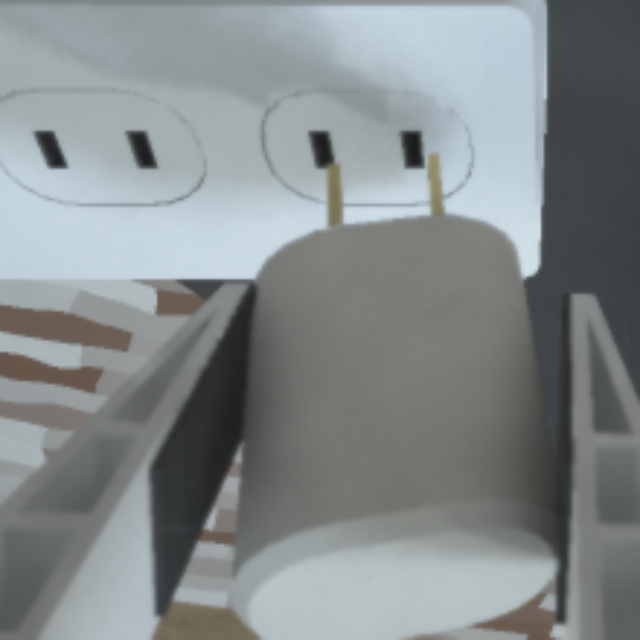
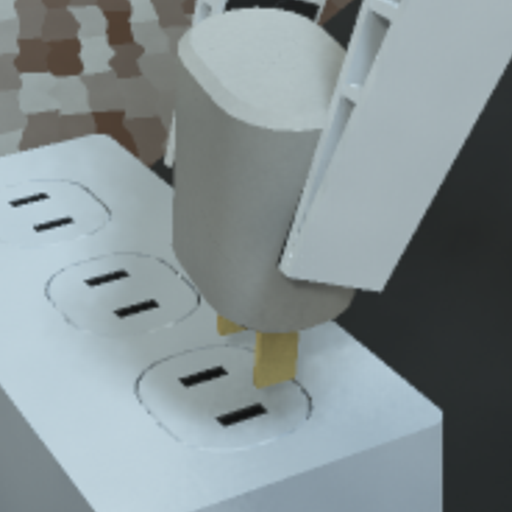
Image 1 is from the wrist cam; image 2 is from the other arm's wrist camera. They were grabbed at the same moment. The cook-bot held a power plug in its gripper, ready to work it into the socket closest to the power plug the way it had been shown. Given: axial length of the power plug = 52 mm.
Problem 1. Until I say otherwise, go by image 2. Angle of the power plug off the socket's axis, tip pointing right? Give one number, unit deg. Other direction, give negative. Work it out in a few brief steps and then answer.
Tip at (255, 355)
50 mm back along its center line: (274, 70)
If it were straight, that would be at (240, 44)
The difference has a component of 32.1 px right
At about 7.34 px/mm, that's 32.1 / 7.34 = 4.4 mm
Its rear end leans asin(4.4 / 50) = 5° that way, so its tip points left
Answer: -5
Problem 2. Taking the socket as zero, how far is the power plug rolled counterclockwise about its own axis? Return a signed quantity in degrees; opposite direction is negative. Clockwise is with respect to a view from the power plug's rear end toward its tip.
-3
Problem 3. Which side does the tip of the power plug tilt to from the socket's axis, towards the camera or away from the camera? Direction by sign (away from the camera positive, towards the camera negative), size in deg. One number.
10
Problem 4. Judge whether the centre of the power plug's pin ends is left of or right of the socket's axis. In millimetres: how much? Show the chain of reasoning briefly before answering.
Tip at (255, 355), socket at (222, 395)
Gap along the axis ≈ 7.9 mm
Pushed straight in, it lands at (257, 400)
Its miss has a component of 34.9 px right
Scale that way ≈ 6.5 px/mm
Offset = 34.9 / 6.5 = 5.4 mm
Answer: 5.4 mm right
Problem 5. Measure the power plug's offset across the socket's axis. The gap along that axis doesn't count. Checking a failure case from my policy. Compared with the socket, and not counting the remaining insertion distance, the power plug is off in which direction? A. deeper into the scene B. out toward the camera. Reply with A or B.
B
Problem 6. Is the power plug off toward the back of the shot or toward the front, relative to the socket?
Toward the front
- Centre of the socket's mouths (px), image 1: (367, 150)
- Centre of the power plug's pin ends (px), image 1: (385, 173)
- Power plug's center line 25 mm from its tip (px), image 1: (393, 337)
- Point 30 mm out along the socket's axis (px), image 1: (324, 340)
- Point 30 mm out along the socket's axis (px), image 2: (212, 220)
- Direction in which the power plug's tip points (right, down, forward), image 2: [-0.03, 0.83, 0.55]
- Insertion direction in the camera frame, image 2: [0.06, 0.91, 0.40]
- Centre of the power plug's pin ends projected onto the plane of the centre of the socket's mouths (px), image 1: (393, 130)
